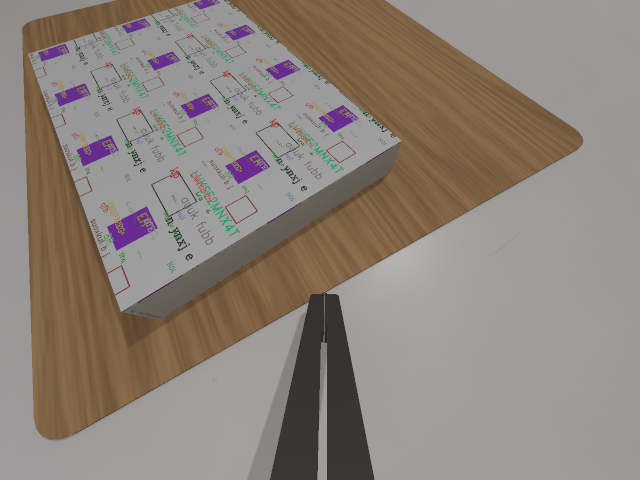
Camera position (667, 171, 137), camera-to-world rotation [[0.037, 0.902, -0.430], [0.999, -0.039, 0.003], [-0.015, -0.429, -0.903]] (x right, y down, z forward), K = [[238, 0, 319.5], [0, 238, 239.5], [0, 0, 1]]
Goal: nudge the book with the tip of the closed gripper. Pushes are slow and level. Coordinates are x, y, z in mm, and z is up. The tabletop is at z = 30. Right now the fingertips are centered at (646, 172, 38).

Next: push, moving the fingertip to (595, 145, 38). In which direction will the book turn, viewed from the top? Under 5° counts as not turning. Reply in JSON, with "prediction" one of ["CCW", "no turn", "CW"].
{"prediction": "no turn"}

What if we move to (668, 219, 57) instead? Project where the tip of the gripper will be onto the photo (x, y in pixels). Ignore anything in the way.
(484, 351)
